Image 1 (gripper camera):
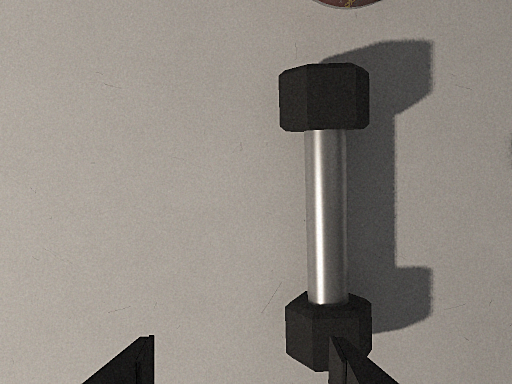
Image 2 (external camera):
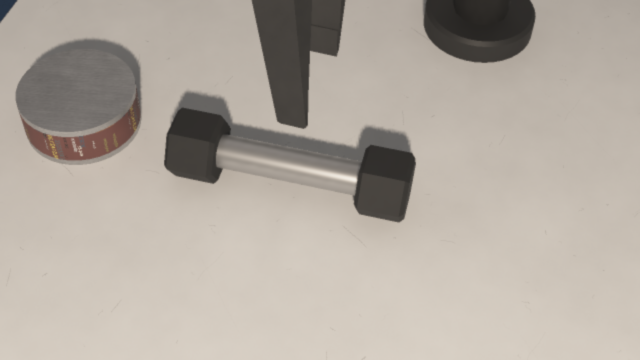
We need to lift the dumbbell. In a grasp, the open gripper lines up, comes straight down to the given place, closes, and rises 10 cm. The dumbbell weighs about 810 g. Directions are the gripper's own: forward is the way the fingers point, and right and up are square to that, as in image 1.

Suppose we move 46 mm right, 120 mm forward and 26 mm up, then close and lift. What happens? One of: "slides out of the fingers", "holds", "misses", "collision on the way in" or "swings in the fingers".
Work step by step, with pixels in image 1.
Open fingertips: [276, 220] and [374, 220]
Their height above the table: 32 mm
Way in: clear.
The fingers overlap it by 2 mm from their tips.
They meet a corner or a slope.
That's too steep for friction to hold.
Answer: slides out of the fingers

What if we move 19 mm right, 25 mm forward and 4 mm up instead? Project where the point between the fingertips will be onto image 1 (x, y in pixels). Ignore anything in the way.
[294, 318]
